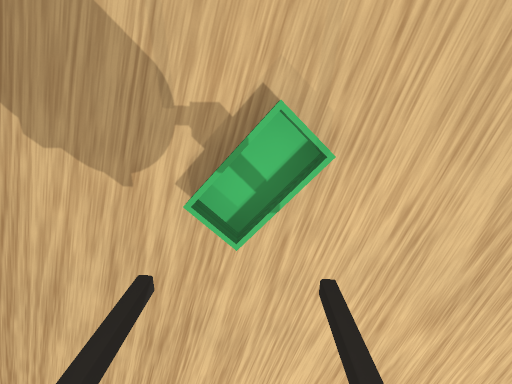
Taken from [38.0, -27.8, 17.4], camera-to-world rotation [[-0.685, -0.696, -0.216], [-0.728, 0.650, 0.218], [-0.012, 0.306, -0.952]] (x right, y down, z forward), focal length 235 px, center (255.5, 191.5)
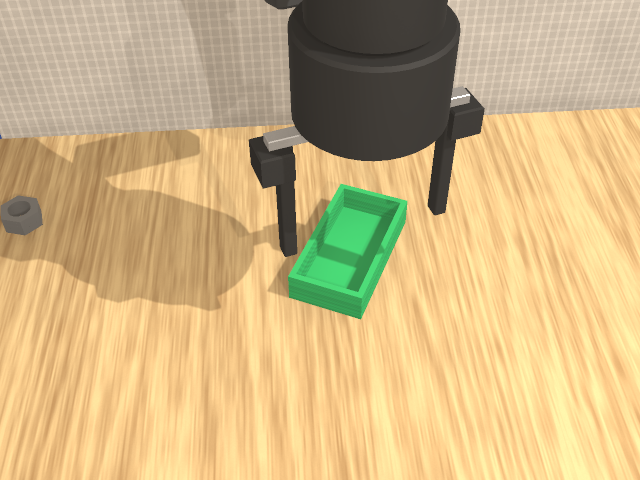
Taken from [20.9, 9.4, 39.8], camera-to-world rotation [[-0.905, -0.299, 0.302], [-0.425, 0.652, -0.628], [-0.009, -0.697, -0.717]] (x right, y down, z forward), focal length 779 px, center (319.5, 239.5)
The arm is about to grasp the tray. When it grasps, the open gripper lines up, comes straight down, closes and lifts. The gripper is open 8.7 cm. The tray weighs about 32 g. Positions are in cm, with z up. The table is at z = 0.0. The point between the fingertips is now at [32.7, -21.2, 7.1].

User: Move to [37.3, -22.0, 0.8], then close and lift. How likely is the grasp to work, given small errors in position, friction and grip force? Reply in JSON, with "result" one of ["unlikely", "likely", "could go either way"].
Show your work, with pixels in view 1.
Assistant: Open fingertips: [148, 180] and [266, 182]
Their height above the table: 0.8 cm
Way in: clear.
The fingers overlap it by 1.3 cm from their tips.
Width at the pads: 1.2 cm
Once gripped, the pads press on it head-on.
Weight: about 32 g
Center of mass: [256, 177], 3.5 cm horizontally from the middle of where it's gripped
The pads can hold that.
Answer: {"result": "likely"}

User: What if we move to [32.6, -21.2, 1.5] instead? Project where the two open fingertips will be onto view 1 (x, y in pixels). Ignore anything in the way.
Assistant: [186, 233] and [301, 235]

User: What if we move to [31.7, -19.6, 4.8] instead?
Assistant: [165, 281] and [300, 283]

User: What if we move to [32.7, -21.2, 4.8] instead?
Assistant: [170, 257] and [309, 260]
